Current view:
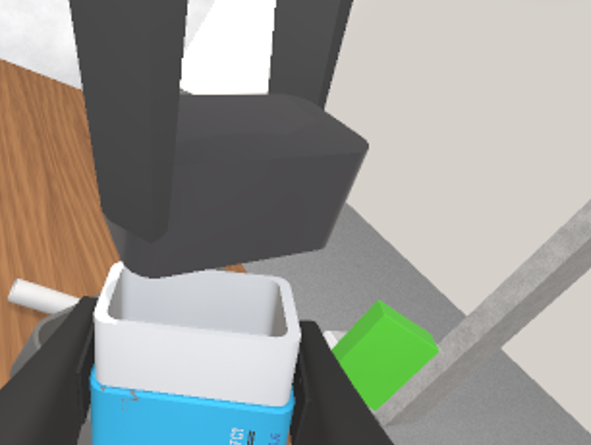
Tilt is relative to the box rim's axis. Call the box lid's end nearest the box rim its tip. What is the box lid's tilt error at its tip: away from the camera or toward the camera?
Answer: The tip is off by 8° away from the camera.
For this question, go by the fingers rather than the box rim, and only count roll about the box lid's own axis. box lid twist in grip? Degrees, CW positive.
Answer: +26°
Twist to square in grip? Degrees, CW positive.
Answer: -26°
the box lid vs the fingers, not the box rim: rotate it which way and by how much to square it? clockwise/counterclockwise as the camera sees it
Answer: counterclockwise, 26°
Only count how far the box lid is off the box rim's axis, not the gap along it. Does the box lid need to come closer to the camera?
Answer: Yes.
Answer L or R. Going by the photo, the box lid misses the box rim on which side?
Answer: R
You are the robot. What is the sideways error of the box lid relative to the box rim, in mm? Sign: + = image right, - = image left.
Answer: +2.4 mm
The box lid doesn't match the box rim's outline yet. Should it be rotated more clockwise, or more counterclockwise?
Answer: It should be rotated more clockwise.
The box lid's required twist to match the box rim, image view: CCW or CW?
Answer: CW
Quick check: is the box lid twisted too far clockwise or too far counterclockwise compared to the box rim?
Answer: counterclockwise
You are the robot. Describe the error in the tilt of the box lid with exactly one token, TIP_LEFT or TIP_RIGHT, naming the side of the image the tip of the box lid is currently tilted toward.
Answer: TIP_LEFT
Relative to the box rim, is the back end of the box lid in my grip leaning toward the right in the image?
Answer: Yes
